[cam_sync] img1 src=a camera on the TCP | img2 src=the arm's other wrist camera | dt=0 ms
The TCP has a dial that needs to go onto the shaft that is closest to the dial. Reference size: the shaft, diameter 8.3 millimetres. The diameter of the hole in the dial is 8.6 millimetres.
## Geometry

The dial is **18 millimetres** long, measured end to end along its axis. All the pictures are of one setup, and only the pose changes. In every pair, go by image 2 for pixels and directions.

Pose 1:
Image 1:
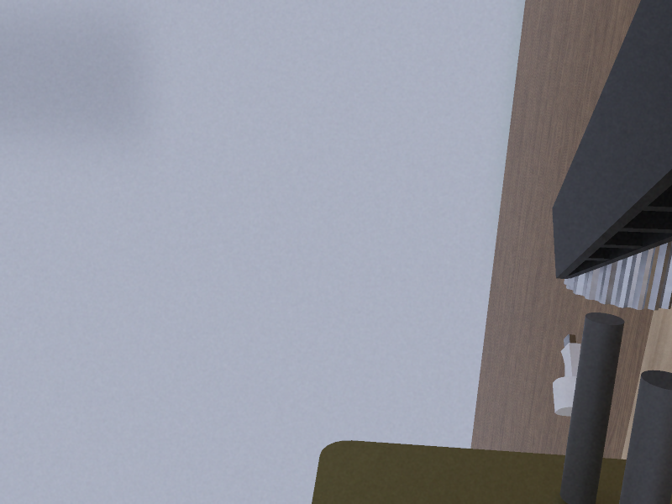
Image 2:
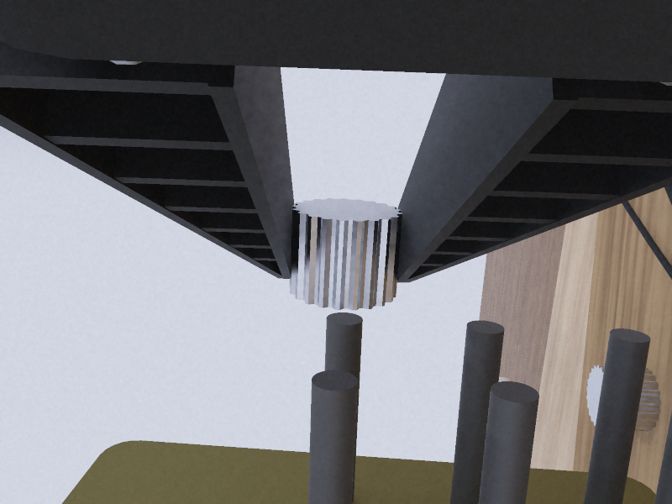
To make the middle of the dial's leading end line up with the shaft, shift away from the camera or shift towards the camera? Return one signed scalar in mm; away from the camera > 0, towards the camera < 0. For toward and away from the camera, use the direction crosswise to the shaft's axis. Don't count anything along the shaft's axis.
+7.0
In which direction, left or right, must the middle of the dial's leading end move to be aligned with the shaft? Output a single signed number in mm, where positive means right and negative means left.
+0.7
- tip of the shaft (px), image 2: [344, 318]
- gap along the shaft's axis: 8.8 mm

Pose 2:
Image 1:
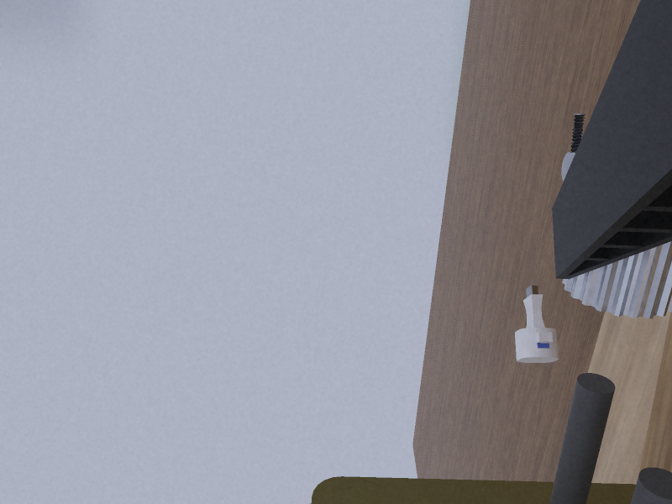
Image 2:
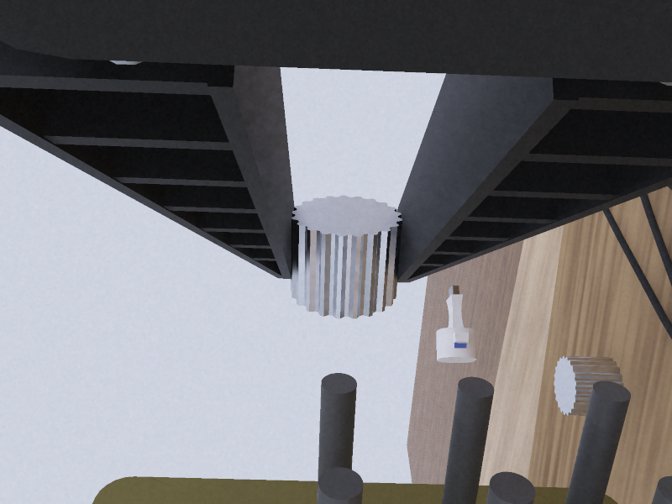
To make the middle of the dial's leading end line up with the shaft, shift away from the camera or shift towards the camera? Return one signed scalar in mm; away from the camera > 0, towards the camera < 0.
0.0
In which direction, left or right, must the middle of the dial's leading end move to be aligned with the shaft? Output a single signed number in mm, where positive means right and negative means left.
0.0
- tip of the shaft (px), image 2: [339, 383]
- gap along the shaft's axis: 23.4 mm

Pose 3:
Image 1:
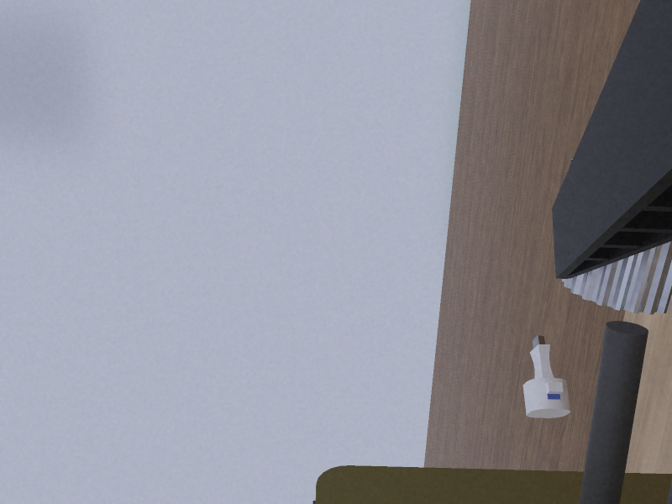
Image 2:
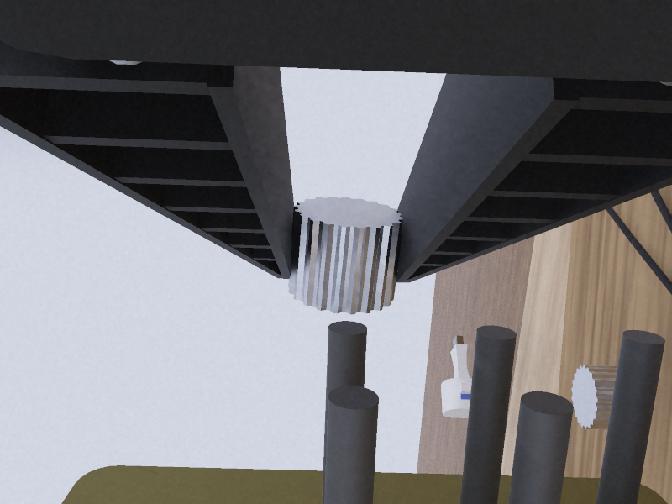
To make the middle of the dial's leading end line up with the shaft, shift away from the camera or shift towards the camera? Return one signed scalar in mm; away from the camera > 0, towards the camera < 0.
-3.2
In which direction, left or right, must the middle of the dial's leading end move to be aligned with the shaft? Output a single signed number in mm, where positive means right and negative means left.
+1.8
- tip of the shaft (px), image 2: [347, 327]
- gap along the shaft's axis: 7.0 mm

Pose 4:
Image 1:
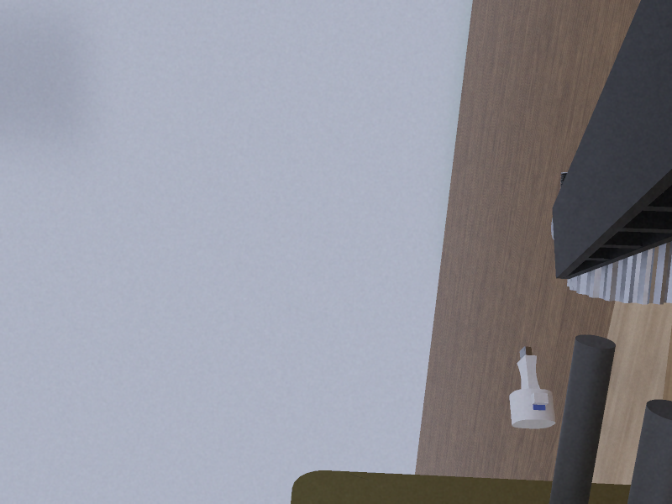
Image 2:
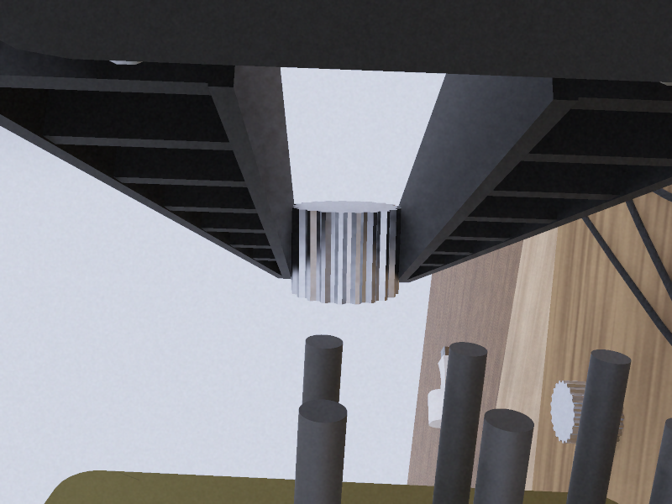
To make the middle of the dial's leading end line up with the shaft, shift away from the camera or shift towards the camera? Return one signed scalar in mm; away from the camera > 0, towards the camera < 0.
+1.2
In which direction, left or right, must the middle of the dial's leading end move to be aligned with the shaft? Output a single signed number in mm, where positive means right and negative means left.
-3.7
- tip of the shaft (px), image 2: [324, 341]
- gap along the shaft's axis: 12.2 mm

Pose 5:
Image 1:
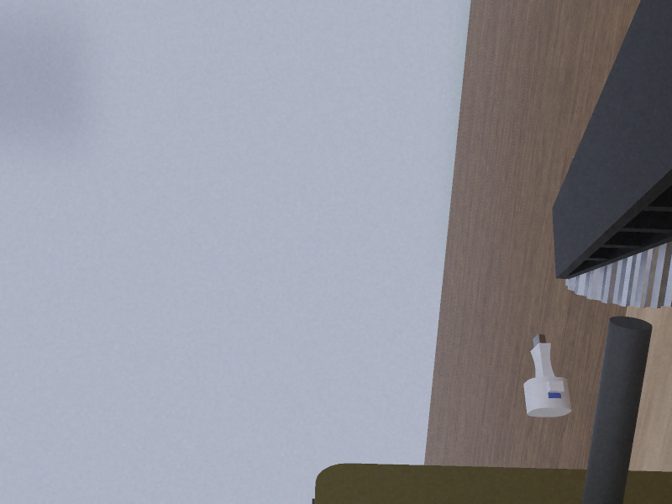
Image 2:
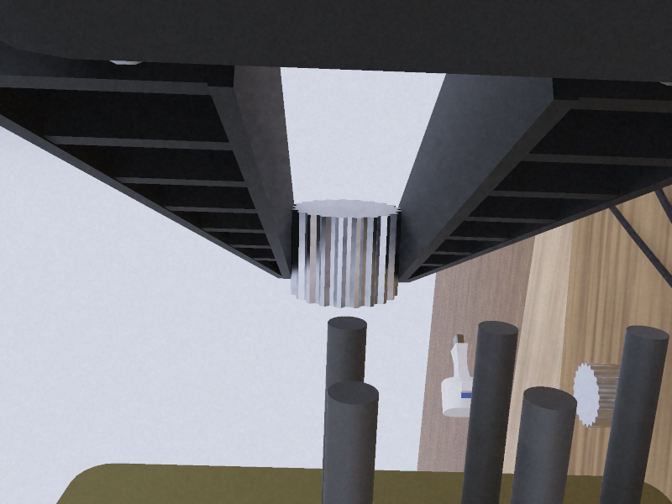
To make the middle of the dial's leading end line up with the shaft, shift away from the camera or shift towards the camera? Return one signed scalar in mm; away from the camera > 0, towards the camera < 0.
-3.8
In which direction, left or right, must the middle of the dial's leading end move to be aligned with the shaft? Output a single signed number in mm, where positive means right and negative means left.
+1.0
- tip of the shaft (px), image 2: [347, 322]
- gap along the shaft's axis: 5.7 mm

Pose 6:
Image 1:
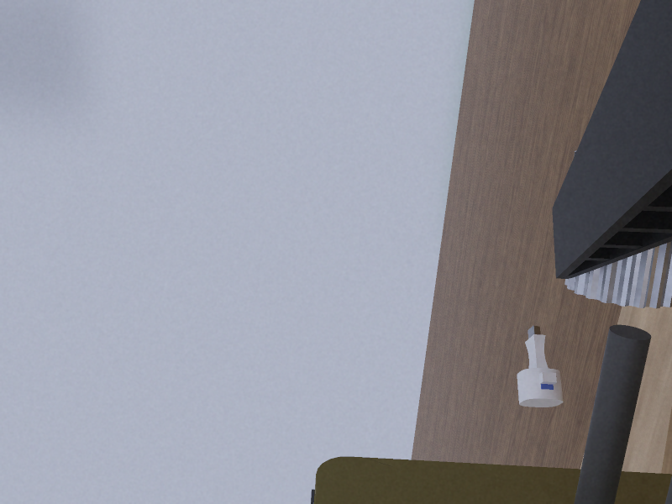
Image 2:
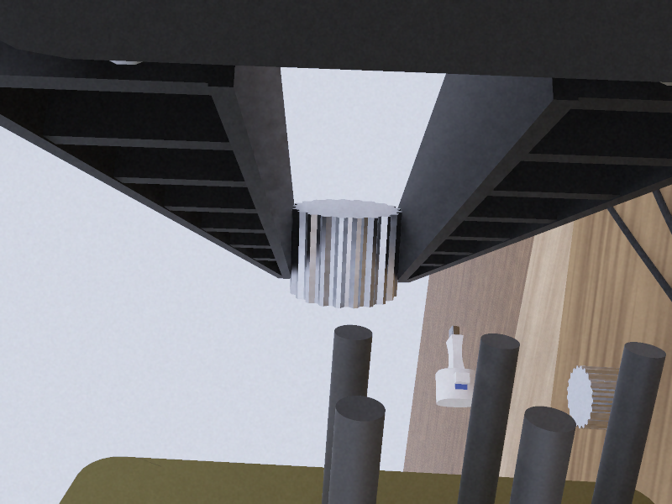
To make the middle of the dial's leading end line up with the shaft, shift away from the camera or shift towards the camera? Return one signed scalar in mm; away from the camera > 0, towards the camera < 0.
-1.6
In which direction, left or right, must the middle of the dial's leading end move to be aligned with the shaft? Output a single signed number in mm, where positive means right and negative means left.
+2.9
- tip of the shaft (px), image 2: [353, 332]
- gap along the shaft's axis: 8.6 mm
